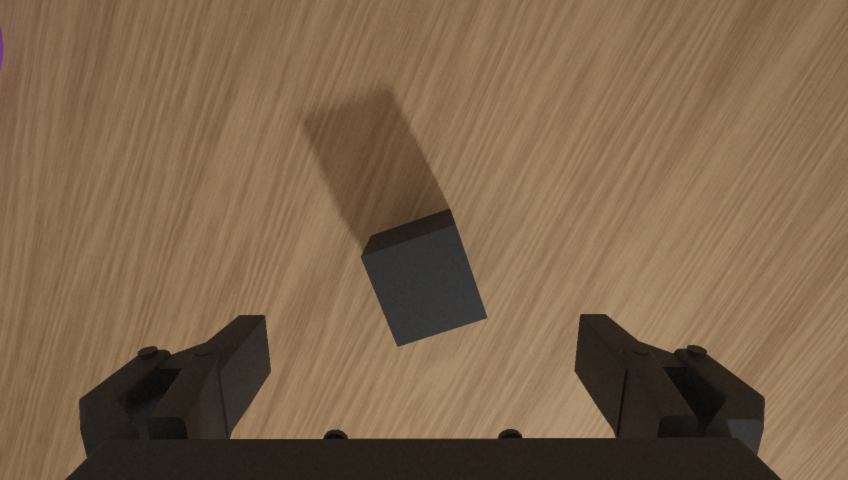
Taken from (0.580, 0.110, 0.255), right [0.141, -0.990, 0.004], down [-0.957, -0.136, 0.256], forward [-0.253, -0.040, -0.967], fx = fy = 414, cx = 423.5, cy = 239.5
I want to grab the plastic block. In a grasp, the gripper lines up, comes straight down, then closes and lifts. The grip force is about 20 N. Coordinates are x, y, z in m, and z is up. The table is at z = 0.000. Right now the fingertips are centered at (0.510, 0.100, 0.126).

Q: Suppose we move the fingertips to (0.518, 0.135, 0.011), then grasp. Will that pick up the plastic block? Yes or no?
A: No
